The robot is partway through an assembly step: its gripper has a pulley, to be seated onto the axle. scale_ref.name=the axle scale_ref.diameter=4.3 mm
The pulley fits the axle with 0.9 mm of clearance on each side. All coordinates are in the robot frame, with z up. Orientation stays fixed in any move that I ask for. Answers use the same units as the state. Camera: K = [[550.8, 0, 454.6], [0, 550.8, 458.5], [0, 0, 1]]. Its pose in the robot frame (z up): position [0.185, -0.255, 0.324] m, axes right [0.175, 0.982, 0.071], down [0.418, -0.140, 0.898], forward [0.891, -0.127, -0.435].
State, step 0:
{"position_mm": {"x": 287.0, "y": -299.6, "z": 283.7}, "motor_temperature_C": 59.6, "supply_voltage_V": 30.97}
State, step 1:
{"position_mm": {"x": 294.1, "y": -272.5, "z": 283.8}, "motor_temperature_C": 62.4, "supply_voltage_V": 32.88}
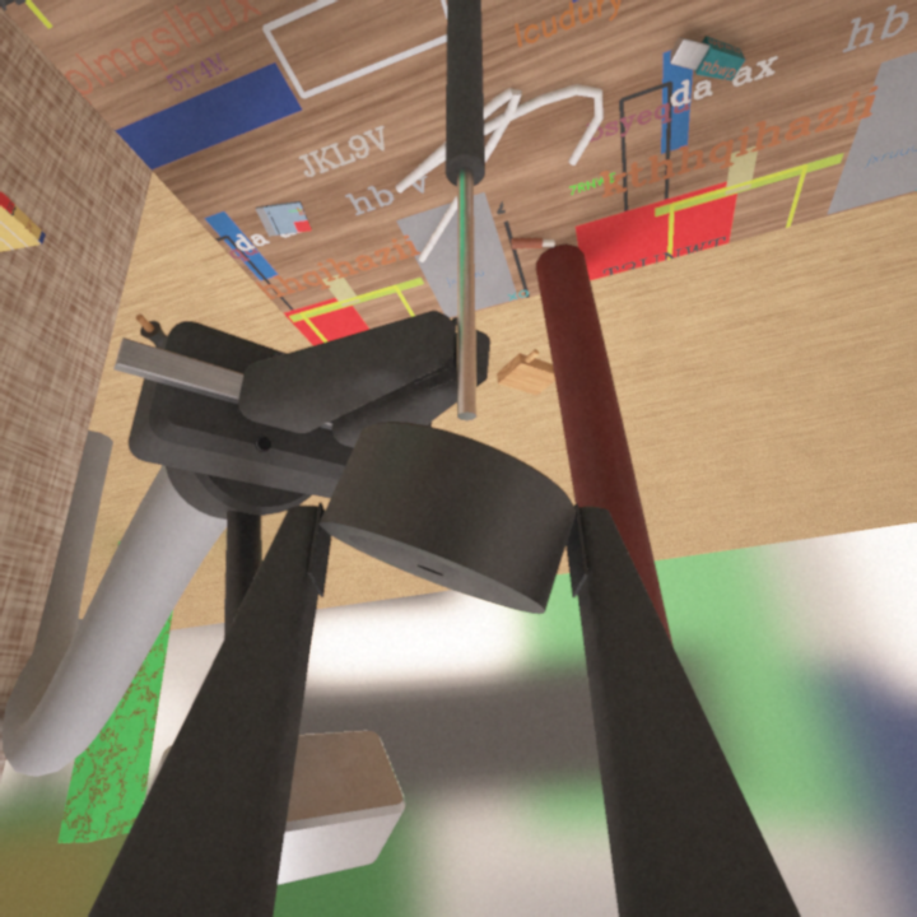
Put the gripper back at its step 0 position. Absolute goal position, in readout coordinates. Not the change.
{"x": 287.0, "y": -299.6, "z": 283.7}
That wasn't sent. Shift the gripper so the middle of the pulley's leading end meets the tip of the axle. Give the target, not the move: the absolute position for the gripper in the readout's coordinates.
{"x": 290.5, "y": -270.8, "z": 271.3}
